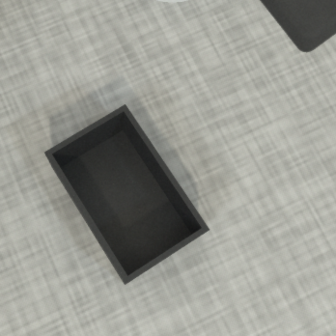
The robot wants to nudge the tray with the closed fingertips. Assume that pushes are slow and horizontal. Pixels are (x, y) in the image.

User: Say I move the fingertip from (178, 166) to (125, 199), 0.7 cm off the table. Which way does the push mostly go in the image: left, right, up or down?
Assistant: left

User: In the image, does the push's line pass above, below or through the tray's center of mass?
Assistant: Through it

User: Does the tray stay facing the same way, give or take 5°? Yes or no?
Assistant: Yes
